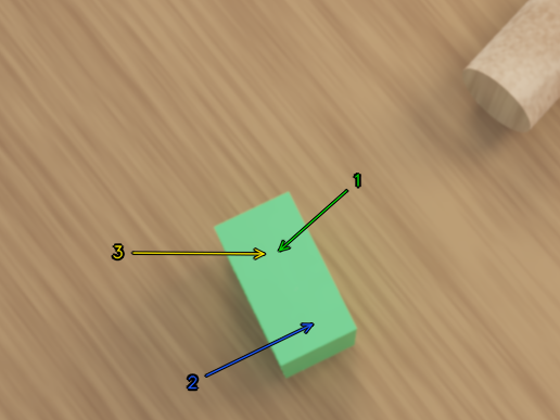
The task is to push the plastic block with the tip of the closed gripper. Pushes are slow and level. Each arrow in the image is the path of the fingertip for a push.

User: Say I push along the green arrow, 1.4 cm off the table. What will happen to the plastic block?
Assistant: It slides, and turns counterclockwise by about 30° (seen from above).
